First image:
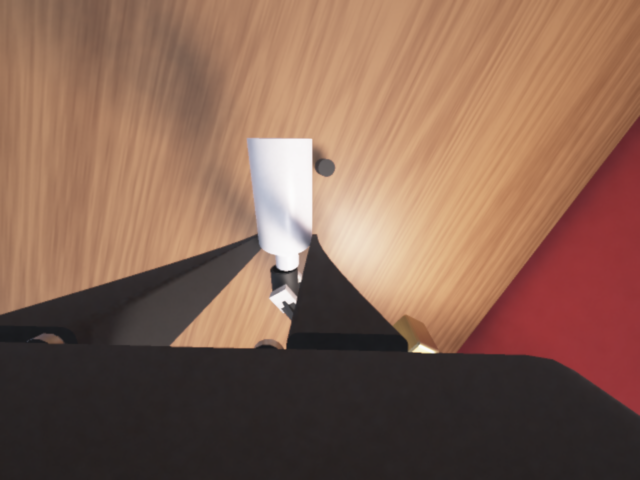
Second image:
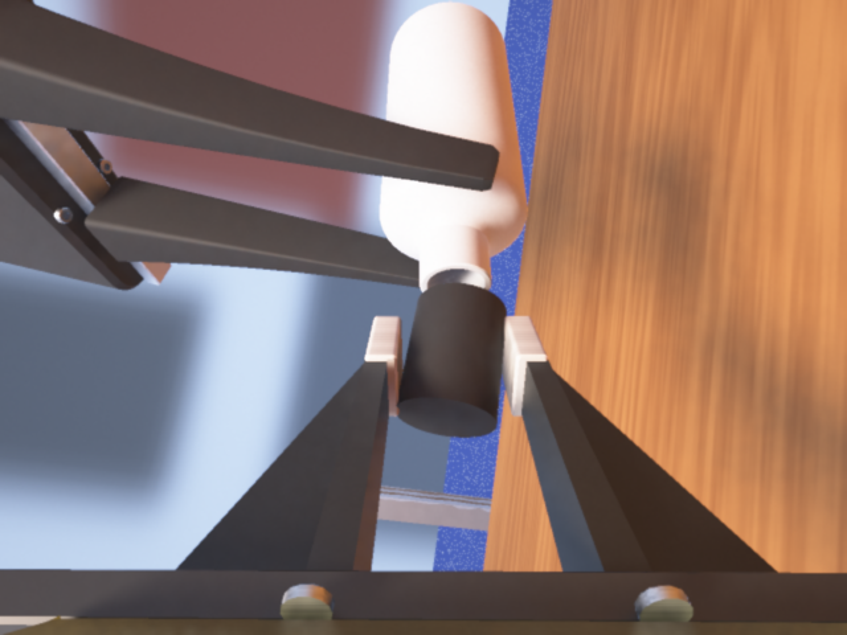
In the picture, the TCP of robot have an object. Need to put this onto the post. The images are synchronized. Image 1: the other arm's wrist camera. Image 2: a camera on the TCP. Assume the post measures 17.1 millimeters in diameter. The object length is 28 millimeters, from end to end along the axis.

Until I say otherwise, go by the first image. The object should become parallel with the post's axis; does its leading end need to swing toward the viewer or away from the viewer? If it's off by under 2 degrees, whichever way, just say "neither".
toward
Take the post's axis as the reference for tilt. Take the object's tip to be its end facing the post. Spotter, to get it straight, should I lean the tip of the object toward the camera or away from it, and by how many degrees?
Toward the camera, 9.3°
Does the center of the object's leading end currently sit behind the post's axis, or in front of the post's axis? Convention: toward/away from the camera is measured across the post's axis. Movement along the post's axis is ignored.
behind
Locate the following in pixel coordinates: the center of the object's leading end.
(283, 267)
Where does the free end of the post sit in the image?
(287, 264)
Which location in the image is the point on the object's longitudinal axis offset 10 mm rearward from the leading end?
(284, 279)
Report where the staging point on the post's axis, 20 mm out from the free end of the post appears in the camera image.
(288, 284)
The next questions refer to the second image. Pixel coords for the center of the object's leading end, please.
(461, 309)
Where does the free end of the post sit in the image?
(455, 285)
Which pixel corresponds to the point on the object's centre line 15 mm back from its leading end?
(453, 364)
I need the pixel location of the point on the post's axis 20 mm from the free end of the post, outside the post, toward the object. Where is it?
(458, 361)
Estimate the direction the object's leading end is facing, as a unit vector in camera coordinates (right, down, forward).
[0.16, -0.83, 0.53]
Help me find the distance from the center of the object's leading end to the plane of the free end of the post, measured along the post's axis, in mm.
5
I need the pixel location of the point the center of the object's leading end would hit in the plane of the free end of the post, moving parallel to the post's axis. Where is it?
(461, 292)
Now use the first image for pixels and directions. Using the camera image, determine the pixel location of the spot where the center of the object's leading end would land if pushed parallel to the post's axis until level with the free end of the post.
(283, 263)
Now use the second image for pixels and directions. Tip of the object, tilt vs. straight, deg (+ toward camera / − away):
-2.7°
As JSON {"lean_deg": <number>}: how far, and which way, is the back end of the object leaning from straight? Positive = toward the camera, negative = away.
{"lean_deg": 2.7}
